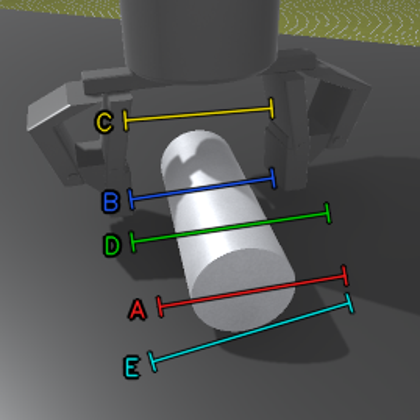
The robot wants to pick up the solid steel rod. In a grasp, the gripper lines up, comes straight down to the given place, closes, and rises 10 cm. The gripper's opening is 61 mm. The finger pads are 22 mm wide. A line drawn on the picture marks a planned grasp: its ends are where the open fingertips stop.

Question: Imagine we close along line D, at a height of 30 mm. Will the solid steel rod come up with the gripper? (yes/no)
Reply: no
